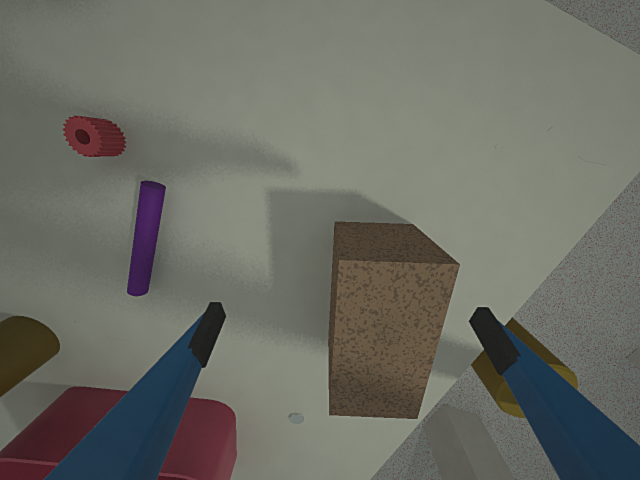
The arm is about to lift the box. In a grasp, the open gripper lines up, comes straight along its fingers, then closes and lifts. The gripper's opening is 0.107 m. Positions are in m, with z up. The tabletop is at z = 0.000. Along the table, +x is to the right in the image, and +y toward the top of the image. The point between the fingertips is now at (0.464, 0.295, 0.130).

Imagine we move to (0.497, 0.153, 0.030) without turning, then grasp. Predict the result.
It's held firmly, and lifts cleanly.

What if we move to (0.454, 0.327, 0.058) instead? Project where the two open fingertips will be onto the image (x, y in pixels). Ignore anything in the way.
(247, 202) and (406, 203)

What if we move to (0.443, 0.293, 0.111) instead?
(200, 286) and (407, 290)

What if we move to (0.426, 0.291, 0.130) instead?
(141, 314) and (381, 319)
